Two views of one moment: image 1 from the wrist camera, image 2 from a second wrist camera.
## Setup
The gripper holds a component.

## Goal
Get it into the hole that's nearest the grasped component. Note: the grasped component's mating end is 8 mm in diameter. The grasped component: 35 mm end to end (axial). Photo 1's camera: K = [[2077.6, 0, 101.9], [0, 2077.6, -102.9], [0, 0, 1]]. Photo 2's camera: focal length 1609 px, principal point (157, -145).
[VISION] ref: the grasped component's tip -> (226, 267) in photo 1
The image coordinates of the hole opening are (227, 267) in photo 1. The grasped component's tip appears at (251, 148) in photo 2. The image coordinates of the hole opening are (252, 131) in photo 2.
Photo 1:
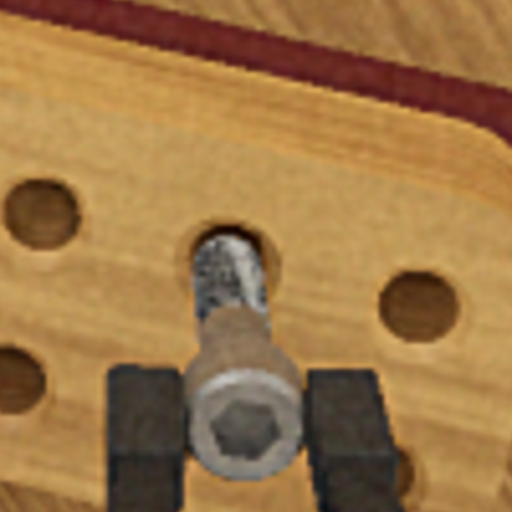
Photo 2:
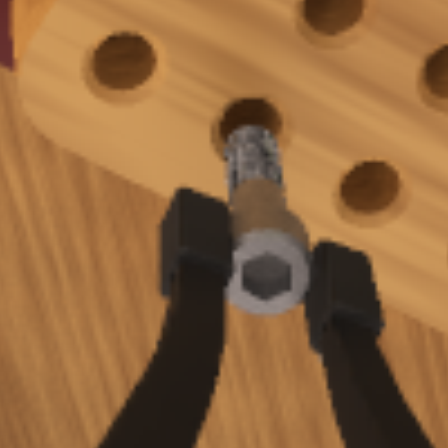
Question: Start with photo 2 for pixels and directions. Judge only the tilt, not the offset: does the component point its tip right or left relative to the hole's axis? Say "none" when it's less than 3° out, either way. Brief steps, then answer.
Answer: Tip at (251, 148)
30 mm back along its center line: (264, 256)
If it were straight, that would be at (295, 265)
The difference has a component of 26.3 px left
At about 7.76 px/mm, that's 26.3 / 7.76 = 3.4 mm
Its back end leans asin(3.4 / 30) = 7° that way, so its tip points right
Answer: Right

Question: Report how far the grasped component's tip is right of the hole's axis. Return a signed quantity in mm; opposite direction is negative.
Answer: -1.1

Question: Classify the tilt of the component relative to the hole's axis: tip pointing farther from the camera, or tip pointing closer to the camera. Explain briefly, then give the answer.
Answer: If it were straight, the component would be seen about 32° from end-on
It's seen about 27° from end-on
Its back end leans 32 - 27 = 5° closer to the camera, so its tip points farther from the camera
Answer: Farther
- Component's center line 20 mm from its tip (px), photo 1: (236, 355)
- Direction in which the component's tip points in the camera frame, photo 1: [0.00, -0.29, 0.96]
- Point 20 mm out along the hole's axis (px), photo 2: (280, 203)
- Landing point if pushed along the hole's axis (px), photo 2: (247, 139)
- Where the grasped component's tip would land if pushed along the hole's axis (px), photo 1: (228, 256)
